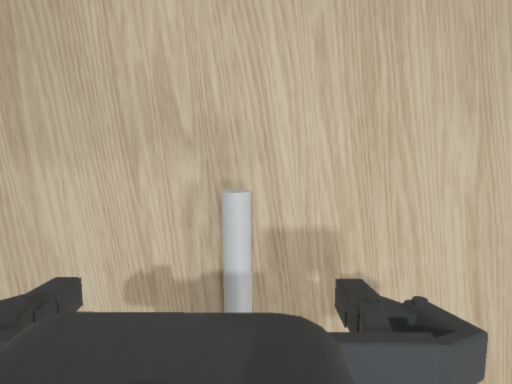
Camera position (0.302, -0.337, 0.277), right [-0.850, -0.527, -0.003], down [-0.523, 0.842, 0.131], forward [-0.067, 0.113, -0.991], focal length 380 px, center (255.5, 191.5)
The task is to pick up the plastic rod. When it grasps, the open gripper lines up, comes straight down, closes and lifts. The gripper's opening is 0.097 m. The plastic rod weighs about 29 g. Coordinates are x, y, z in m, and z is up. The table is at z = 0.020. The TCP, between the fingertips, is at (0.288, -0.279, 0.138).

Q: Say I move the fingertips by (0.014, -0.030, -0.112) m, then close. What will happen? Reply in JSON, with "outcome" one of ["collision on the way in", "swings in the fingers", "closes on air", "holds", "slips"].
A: {"outcome": "closes on air"}

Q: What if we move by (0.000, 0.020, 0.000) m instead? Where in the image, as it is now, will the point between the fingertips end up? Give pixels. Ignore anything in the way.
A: (181, 334)

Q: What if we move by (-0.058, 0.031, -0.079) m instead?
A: (280, 330)
